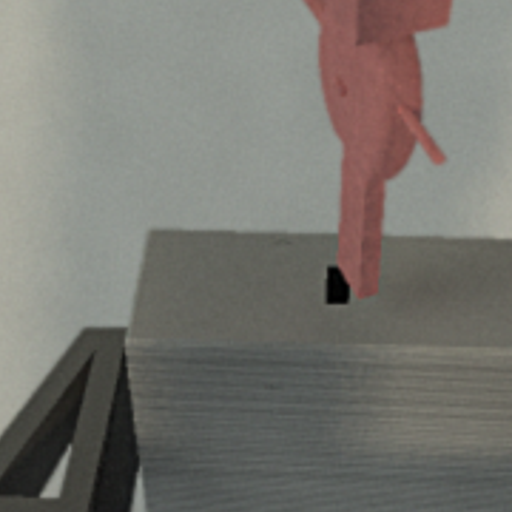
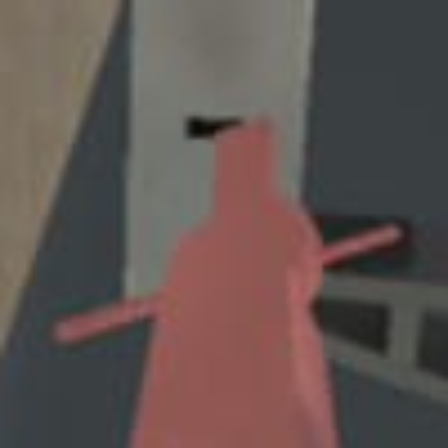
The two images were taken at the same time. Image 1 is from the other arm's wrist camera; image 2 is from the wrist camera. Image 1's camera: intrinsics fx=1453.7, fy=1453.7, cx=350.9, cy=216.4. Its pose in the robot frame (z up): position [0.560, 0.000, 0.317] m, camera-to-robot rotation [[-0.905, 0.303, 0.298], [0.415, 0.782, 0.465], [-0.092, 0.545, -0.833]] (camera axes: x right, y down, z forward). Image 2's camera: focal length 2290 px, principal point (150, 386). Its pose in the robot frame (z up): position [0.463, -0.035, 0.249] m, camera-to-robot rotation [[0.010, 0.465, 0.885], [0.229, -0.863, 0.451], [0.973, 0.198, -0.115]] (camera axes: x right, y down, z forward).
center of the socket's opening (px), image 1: (337, 284)
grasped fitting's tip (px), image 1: (357, 280)
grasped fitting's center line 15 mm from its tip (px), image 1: (367, 112)
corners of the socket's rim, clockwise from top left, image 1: (327, 265), (350, 266), (348, 304), (324, 304)
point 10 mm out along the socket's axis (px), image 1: (339, 179)
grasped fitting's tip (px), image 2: (246, 132)
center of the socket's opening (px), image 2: (214, 129)
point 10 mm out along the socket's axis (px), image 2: (207, 206)
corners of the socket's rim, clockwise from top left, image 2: (185, 116), (244, 119), (242, 141), (184, 138)
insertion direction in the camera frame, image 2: [0.07, -0.59, 0.80]
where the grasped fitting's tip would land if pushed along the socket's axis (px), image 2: (247, 112)
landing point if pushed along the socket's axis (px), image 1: (356, 307)

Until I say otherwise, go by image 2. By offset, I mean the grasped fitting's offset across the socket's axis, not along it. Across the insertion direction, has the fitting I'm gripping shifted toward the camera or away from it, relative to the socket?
It has shifted toward the camera.

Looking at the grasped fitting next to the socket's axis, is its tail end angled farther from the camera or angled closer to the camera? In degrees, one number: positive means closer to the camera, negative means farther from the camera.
1

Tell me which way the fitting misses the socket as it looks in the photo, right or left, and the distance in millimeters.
Right, 2.2 millimeters

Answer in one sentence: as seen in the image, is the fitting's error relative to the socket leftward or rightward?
Its error is rightward.

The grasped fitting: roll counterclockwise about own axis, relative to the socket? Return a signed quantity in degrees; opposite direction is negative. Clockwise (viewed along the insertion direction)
25

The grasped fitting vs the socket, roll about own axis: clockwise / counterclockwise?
counterclockwise
